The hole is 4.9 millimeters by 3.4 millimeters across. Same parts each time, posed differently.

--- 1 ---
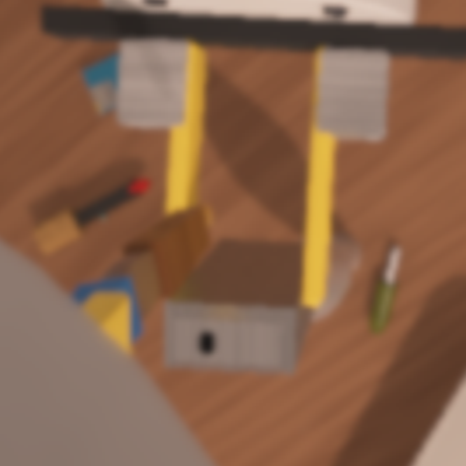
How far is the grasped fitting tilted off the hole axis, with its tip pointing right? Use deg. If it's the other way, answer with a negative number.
-1.0

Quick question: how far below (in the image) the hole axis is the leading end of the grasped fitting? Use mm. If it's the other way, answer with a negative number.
-24.8
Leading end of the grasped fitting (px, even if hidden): (204, 214)
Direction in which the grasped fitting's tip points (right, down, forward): [0.00, -0.14, 0.99]

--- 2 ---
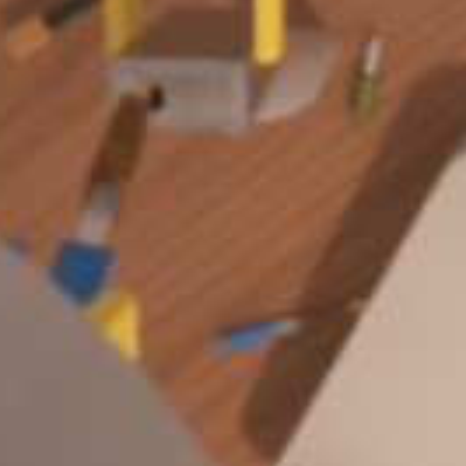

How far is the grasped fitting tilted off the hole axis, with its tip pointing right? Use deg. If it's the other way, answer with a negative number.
-7.1

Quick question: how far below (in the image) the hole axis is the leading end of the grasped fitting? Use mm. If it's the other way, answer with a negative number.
-2.3
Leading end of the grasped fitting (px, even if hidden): (140, 91)
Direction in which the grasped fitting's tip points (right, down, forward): [-0.12, -0.44, 0.89]

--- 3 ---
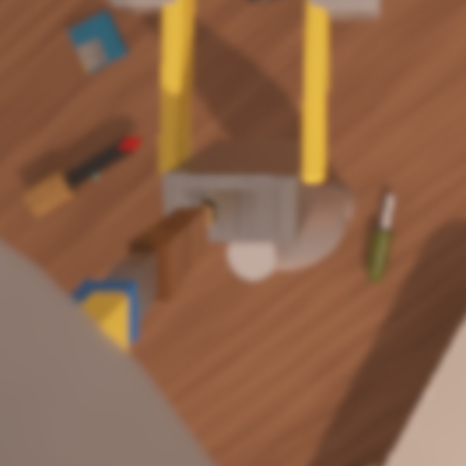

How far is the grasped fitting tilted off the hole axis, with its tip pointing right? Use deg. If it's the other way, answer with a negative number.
0.0

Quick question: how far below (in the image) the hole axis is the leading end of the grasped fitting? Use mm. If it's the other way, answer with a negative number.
0.0
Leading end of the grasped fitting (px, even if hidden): (204, 214)
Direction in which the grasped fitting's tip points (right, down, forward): [0.00, -0.14, 0.99]

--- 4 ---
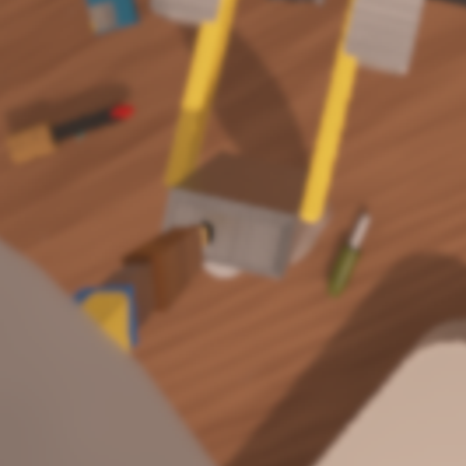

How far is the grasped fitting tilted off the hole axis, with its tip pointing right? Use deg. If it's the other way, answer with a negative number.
-0.7

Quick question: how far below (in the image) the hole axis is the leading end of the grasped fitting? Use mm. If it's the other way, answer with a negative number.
-1.2
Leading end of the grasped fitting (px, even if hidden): (199, 235)
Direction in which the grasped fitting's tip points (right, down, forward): [-0.02, -0.09, 1.00]

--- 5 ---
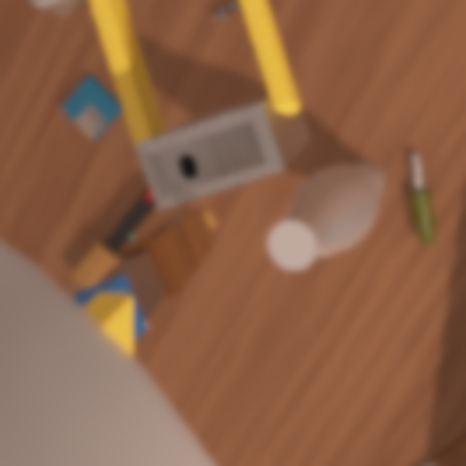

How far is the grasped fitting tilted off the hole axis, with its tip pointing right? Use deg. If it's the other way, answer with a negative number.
0.0

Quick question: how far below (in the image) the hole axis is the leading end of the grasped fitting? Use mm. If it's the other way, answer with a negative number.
9.6
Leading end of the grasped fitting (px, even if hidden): (206, 218)
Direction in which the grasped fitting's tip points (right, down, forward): [0.00, -0.13, 0.99]
